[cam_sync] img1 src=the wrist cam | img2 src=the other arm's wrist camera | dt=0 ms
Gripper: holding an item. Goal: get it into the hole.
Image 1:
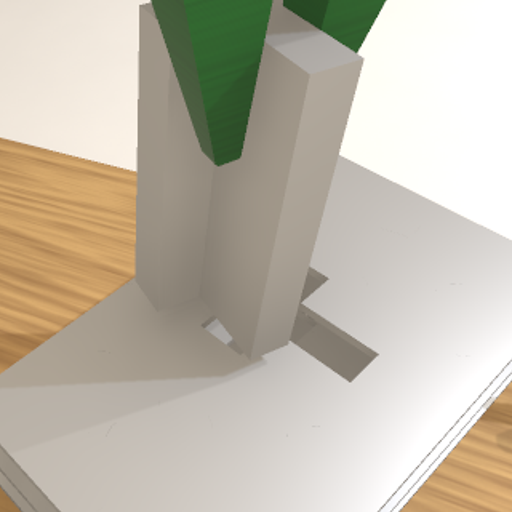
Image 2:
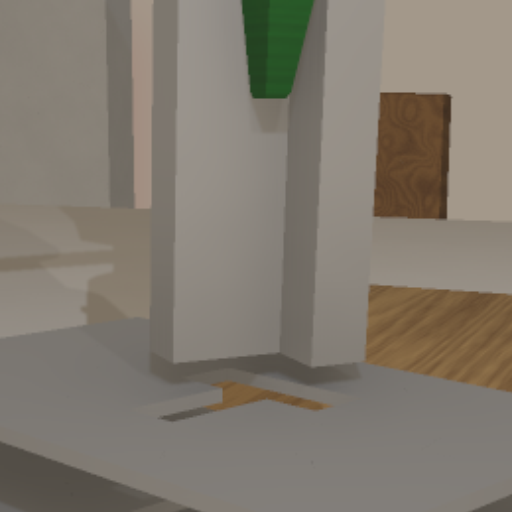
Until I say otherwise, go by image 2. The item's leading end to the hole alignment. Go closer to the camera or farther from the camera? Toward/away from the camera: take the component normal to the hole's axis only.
closer
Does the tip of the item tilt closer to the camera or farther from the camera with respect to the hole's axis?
farther
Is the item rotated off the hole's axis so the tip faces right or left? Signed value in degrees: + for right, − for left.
-2
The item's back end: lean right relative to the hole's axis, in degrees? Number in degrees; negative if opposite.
2
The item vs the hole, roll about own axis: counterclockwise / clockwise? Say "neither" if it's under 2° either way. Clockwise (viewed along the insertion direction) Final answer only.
clockwise
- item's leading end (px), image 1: (228, 302)
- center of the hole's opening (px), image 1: (302, 326)
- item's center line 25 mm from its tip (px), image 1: (242, 218)
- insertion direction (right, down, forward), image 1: [0.07, 0.69, 0.72]
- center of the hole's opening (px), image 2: (225, 397)
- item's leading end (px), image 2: (242, 348)
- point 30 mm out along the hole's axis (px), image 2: (225, 214)
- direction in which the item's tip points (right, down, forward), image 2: [-0.05, 0.97, 0.25]
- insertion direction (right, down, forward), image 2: [-0.02, 0.98, 0.22]
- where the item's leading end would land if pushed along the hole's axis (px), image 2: (242, 375)
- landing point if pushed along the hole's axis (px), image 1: (227, 316)
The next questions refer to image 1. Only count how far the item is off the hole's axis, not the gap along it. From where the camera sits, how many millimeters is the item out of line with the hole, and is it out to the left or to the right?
16.6 mm, to the left
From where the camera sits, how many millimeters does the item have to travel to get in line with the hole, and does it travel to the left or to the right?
16.6 mm, to the right
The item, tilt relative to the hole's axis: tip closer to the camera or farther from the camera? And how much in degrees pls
2° closer
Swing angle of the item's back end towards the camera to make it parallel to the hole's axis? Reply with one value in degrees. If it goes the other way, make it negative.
2
